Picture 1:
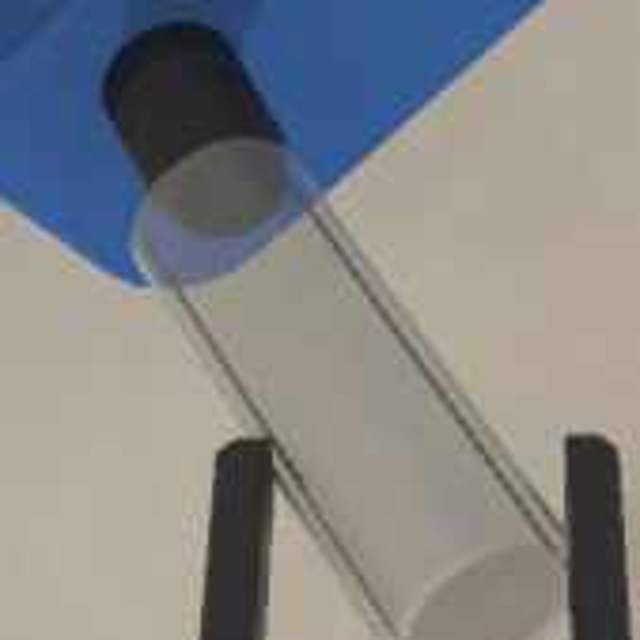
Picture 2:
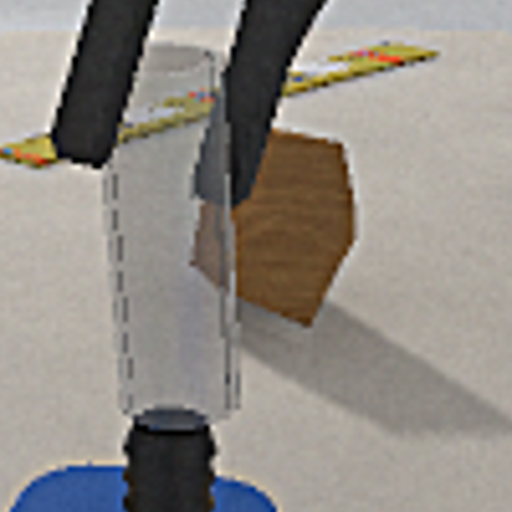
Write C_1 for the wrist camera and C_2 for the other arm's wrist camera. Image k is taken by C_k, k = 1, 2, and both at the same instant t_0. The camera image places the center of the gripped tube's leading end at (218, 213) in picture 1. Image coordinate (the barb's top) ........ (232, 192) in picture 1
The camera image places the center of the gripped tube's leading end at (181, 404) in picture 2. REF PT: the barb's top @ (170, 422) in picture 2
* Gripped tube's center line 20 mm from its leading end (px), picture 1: (339, 391)
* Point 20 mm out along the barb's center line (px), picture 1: (329, 367)
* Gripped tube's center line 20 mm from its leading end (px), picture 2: (169, 244)
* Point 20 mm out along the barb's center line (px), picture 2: (174, 260)
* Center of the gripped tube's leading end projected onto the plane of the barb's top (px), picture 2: (180, 418)
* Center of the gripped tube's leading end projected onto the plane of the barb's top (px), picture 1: (210, 198)
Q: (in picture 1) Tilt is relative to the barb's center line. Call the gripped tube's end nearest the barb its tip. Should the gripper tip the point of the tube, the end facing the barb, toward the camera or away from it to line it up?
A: Away from it
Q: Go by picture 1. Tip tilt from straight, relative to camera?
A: 3.4° toward the camera.
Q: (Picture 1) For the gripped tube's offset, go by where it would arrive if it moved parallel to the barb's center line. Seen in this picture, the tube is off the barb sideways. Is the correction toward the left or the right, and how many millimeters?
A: Toward the right, 1.6 mm
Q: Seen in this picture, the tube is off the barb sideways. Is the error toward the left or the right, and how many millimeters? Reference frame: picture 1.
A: Toward the left, 1.6 mm
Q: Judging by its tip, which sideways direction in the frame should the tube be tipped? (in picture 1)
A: Right
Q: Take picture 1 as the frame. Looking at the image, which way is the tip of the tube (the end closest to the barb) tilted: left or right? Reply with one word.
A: left
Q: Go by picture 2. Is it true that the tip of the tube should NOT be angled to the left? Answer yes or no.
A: no
